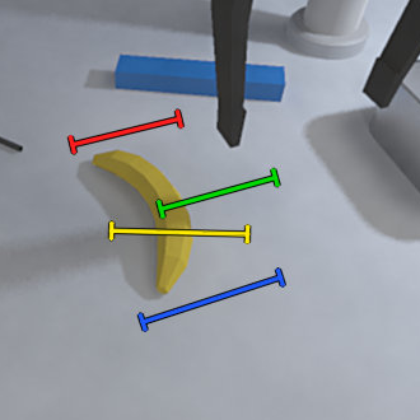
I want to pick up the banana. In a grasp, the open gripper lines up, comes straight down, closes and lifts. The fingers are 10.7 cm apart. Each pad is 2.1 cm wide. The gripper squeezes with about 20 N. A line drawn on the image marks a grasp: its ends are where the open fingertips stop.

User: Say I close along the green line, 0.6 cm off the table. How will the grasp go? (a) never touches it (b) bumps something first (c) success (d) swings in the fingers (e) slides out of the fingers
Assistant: b
